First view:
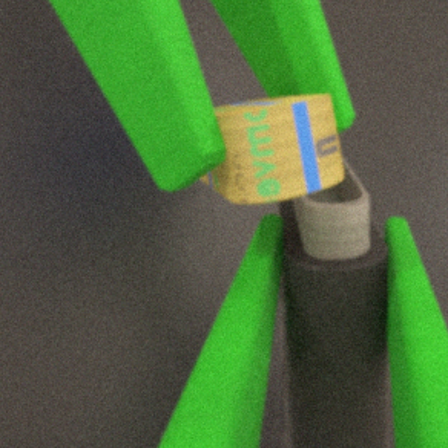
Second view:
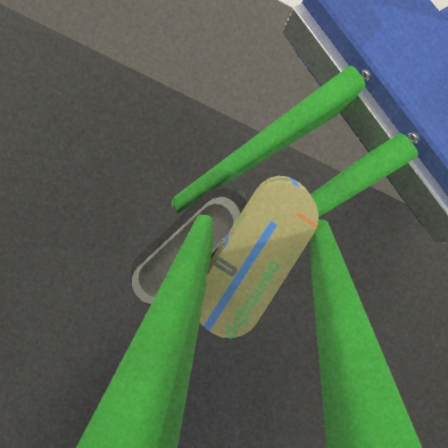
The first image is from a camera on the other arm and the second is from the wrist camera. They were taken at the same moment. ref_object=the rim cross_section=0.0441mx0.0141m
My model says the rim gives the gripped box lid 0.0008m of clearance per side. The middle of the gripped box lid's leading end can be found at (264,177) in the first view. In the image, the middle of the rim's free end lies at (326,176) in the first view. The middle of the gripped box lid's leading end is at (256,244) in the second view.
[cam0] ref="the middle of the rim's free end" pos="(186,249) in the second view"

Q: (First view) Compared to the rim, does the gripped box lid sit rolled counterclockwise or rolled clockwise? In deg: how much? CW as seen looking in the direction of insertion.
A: Counterclockwise, 14 degrees
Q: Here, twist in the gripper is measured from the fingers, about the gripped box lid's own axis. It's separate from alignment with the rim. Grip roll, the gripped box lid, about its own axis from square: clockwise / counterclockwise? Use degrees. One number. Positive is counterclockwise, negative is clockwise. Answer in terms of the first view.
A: -31
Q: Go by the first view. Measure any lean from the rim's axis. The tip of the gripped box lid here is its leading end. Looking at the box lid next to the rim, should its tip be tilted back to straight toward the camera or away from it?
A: Its tip should be tilted back away from the camera.
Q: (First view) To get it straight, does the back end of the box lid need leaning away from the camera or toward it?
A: Toward the camera
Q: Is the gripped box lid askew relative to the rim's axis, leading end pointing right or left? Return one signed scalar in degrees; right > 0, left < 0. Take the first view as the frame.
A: 9
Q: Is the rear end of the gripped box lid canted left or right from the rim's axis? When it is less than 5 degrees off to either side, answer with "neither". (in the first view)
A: Left
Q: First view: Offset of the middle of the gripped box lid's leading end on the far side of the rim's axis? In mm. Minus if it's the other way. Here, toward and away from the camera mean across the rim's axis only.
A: -20
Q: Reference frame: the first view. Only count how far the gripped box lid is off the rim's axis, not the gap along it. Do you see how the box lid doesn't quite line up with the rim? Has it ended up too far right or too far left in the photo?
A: It's ended up too far left.
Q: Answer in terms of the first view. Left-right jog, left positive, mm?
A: -13 mm
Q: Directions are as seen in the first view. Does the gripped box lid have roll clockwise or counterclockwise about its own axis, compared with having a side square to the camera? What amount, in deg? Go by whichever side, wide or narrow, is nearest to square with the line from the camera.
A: Counterclockwise, 13 degrees
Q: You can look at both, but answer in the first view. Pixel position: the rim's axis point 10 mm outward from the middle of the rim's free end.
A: (325,135)
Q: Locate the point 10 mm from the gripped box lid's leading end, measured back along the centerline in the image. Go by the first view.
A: (255,128)
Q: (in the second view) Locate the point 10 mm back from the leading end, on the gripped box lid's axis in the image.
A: (256,254)
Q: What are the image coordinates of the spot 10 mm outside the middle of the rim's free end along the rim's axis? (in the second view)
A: (181,253)
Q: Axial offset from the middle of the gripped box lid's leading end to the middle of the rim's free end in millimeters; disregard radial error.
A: 6 mm
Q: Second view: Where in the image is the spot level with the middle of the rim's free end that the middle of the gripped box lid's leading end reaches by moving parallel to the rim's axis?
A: (256,242)
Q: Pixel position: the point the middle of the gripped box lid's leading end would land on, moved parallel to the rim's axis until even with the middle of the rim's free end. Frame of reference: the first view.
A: (265,208)
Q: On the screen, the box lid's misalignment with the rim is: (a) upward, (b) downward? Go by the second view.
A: (a) upward
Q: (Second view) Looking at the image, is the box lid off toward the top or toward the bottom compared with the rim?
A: It's off toward the top of the image.
